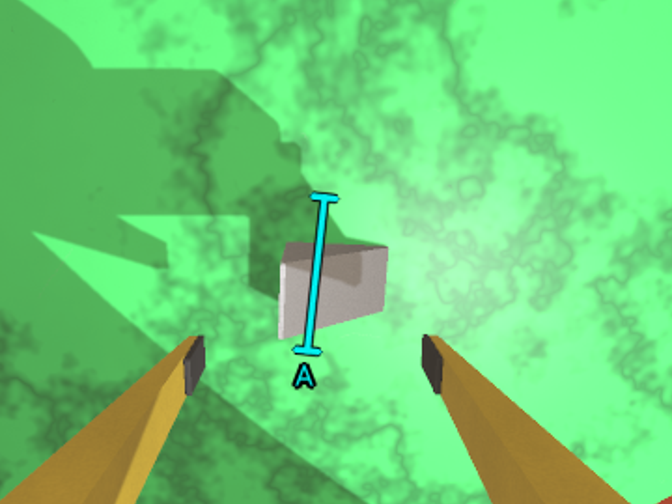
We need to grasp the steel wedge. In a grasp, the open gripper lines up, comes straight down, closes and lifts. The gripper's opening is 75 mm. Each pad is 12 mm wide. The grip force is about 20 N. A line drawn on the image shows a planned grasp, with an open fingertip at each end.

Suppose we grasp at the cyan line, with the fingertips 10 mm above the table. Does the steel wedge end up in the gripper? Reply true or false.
true
